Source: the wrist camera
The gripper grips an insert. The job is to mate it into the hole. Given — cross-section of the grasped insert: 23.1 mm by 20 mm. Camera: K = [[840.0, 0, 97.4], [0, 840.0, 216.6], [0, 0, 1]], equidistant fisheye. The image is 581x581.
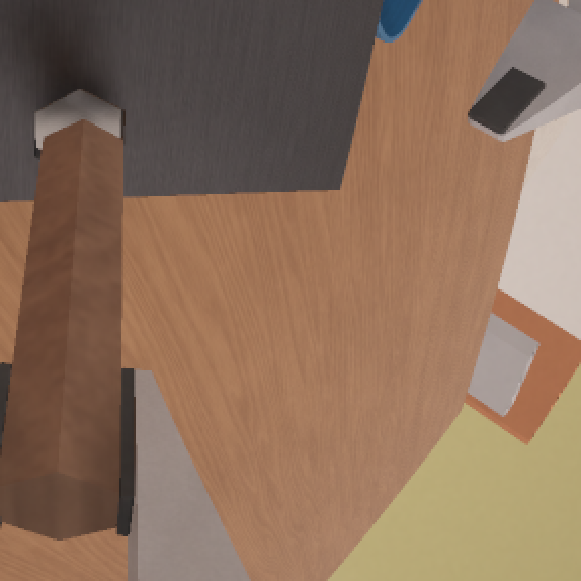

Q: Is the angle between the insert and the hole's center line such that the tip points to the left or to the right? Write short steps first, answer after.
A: Tip at [83, 157]
50 mm back along its center line: [73, 296]
If it were straight, that would be at [101, 295]
The difference has a component of 28.6 px to the left
At about 4.81 px/mm, that's 28.6 / 4.81 = 5.9 mm
Its tail end leans asin(5.9 / 50) = 7° that way, so its tip points to the right
Answer: right
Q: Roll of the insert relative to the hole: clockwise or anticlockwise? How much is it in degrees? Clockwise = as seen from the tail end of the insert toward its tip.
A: 0°
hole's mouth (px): [79, 133]
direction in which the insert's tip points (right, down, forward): [0.03, -0.63, 0.77]
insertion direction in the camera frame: [-0.09, -0.63, 0.77]
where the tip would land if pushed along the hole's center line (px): [80, 135]
